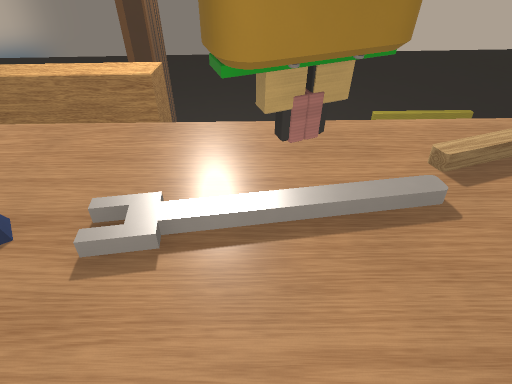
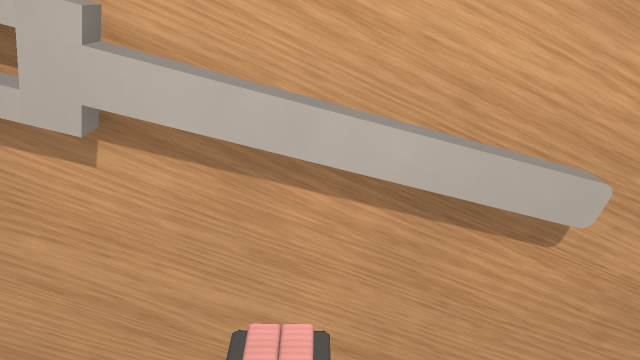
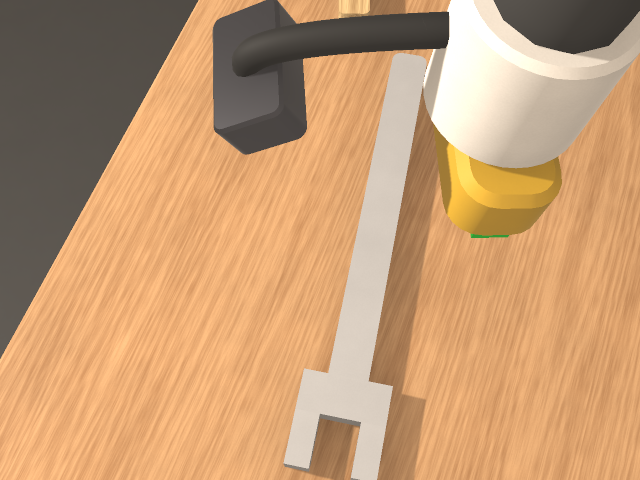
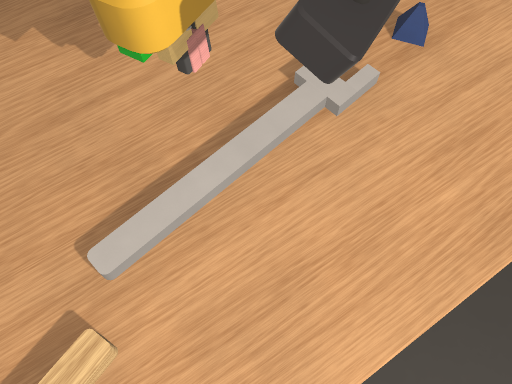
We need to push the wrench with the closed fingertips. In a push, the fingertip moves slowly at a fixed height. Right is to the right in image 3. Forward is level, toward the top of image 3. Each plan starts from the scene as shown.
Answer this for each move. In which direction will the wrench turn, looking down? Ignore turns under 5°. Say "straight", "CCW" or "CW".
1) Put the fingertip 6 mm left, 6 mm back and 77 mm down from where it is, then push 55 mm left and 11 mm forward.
CCW
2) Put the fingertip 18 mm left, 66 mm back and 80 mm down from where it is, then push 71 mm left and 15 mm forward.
CW
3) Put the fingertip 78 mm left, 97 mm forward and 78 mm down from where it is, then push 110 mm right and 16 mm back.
CW
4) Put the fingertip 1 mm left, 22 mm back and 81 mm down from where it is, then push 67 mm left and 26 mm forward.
CCW
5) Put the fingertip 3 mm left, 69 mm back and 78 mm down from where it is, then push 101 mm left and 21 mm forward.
CW
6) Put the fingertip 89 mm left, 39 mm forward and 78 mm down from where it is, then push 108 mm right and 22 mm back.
CW
